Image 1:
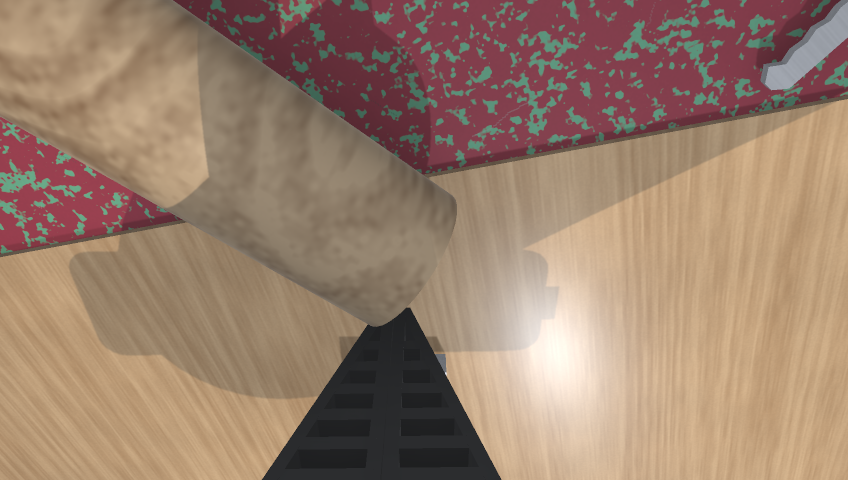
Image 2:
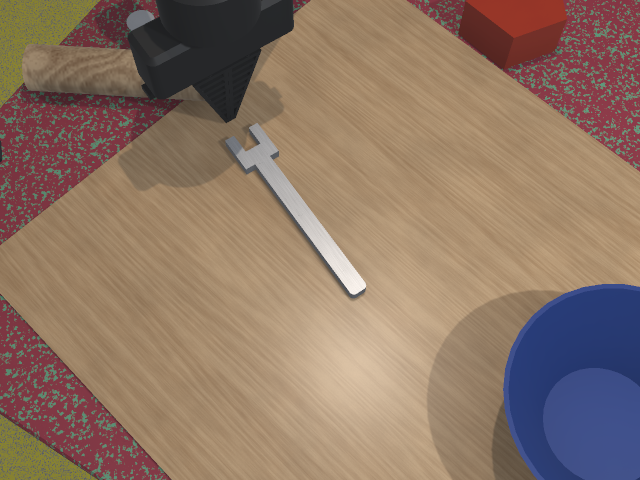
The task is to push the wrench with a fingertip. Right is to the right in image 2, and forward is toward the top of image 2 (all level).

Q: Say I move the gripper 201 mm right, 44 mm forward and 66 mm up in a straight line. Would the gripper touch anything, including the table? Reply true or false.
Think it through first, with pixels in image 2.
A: Path of the gripper's tip: (228, 117) to (469, 27)
Height above the table: 4 mm to 70 mm
Nothing is in the way.
Answer: false
